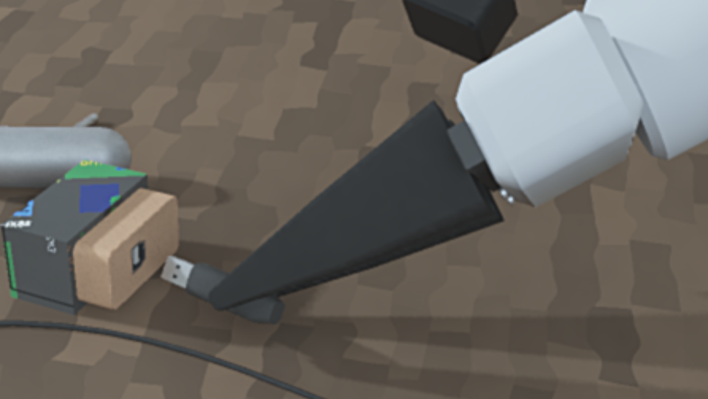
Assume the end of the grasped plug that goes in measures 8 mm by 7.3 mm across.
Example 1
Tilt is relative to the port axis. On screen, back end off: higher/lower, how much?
Lower, 7°
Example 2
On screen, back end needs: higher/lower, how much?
Higher, 7°
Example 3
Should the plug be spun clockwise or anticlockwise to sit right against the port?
anticlockwise
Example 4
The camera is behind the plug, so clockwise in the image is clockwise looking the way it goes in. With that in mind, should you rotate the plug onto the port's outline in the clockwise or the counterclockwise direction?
Rotate it in the counterclockwise direction.
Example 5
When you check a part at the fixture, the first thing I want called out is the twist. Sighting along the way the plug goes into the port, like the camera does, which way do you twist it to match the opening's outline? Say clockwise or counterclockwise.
counterclockwise
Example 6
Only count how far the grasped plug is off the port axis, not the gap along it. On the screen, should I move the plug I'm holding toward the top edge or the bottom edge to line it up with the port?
top
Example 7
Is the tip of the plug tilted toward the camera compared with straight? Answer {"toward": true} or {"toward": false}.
{"toward": false}
